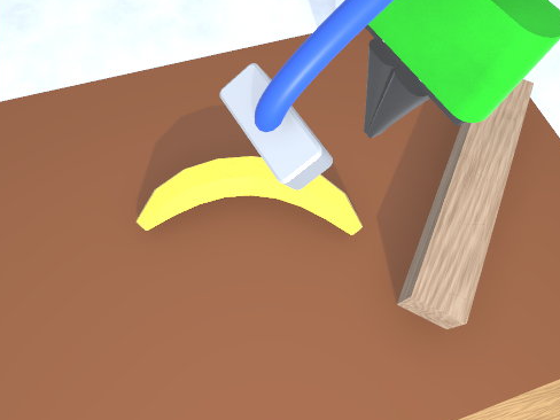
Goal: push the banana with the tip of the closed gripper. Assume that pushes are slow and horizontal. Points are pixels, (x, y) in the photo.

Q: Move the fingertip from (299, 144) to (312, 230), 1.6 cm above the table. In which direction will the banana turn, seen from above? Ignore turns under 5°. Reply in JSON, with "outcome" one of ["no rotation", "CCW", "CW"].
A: {"outcome": "CW"}
